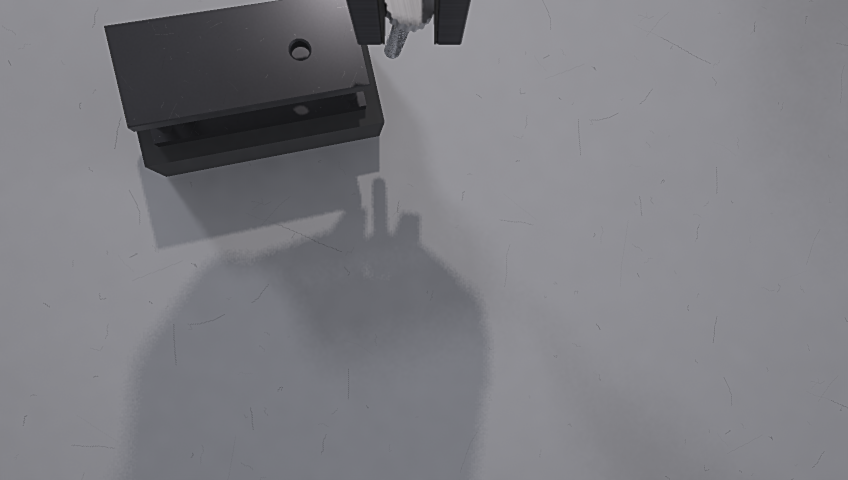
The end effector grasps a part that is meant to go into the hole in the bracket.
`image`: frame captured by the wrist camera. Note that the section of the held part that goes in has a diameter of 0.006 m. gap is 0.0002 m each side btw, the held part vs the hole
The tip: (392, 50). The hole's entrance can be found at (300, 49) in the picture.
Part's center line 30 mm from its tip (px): (404, 16)
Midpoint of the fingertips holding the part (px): (409, 10)
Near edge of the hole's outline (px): (299, 58)
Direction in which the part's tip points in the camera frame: [-0.17, -0.03, 0.98]
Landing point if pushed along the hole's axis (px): (391, 53)
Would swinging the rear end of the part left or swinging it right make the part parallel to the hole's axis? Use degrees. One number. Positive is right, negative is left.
-1
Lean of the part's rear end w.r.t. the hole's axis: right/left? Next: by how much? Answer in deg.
Right, 1°
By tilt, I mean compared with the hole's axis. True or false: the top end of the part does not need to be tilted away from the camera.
False
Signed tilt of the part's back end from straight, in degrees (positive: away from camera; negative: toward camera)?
-2°
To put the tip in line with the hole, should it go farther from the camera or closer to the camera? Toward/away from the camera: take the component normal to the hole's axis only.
Closer
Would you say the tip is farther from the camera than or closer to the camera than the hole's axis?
Farther
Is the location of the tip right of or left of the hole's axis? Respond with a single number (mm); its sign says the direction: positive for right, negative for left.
31.7
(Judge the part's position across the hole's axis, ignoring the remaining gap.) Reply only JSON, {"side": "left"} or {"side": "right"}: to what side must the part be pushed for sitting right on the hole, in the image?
{"side": "left"}
